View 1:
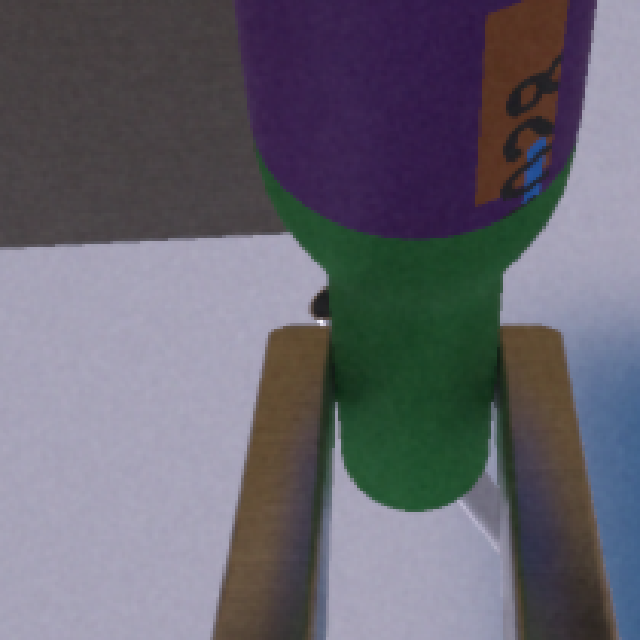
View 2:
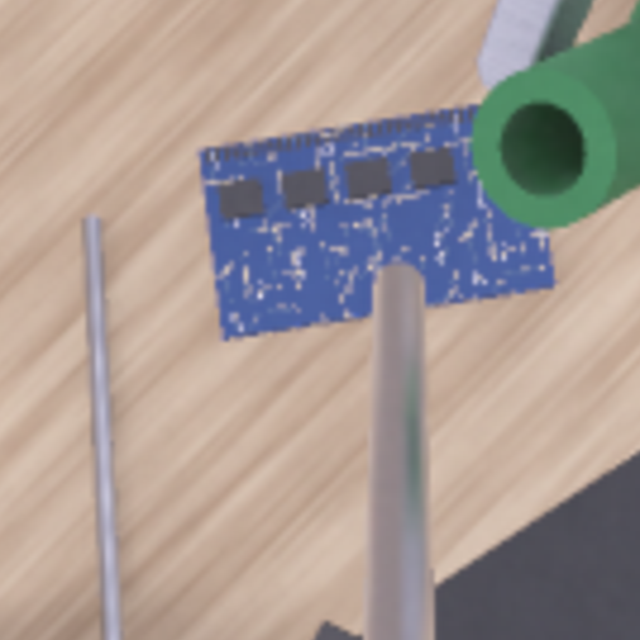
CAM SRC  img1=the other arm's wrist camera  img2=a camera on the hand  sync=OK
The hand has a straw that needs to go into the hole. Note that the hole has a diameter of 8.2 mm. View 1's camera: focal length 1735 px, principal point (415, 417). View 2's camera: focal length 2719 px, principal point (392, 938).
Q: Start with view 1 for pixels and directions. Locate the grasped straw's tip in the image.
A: (330, 301)
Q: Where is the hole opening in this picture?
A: (415, 444)
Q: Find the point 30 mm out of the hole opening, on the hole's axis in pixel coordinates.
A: (415, 571)
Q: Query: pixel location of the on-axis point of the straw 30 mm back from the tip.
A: (454, 464)
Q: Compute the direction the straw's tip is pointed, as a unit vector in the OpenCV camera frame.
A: [-0.42, -0.55, -0.72]
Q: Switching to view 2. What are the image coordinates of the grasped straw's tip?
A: (398, 287)
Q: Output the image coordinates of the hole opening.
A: (542, 149)
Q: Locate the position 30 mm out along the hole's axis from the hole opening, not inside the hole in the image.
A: (386, 228)
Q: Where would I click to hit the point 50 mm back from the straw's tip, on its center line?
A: (398, 463)
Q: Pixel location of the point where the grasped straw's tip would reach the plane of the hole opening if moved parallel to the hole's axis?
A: (407, 282)
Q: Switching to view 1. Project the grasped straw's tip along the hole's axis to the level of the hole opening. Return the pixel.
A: (329, 292)
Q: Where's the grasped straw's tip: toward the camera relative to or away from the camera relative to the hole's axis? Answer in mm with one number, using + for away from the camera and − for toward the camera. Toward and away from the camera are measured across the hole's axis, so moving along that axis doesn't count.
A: 17.1
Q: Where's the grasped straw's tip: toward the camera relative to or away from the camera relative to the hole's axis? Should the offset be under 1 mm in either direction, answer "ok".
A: away
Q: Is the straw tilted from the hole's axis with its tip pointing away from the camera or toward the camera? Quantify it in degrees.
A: away, 11°
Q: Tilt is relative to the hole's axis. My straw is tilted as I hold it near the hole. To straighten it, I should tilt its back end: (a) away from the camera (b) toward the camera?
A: a
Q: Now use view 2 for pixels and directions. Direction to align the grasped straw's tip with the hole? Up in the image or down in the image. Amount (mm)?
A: up, 4.8 mm
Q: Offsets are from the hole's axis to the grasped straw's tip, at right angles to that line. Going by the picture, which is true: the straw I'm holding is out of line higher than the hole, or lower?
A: lower
